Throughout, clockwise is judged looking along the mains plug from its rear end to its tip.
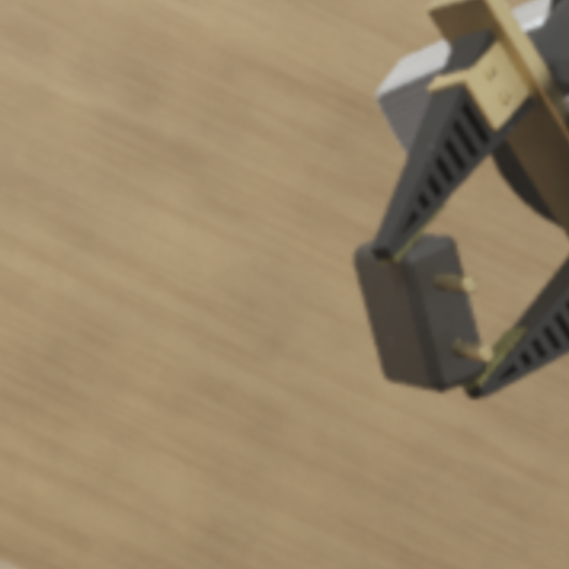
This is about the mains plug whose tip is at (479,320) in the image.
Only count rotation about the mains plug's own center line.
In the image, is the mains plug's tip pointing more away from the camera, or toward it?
Toward
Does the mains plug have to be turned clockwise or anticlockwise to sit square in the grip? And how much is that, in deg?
Clockwise, 19°
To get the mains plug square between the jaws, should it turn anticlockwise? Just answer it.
No
